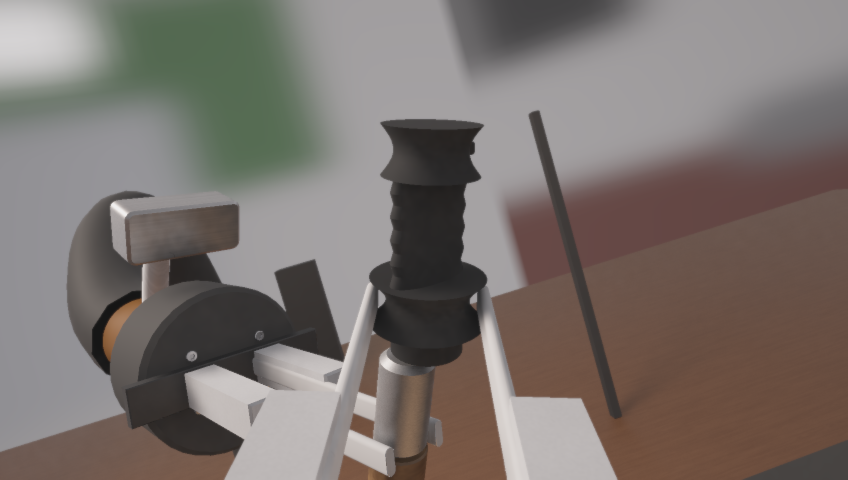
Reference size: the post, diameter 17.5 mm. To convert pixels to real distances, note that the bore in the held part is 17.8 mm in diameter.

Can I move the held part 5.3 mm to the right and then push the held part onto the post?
No. That move goes the wrong way. Swing the held part's rear end 4° to the right, pivoting on its leading end. Move the held part 5.3 mm to the left. Then slide it straight on.
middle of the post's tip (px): (408, 354)
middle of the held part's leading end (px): (426, 348)
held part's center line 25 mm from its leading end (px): (428, 271)
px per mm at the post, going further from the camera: 1.7
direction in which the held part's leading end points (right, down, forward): [-0.02, 0.95, 0.30]
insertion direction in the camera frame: [-0.10, 0.95, 0.30]
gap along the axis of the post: 2.9 mm
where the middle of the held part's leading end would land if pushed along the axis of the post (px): (425, 356)
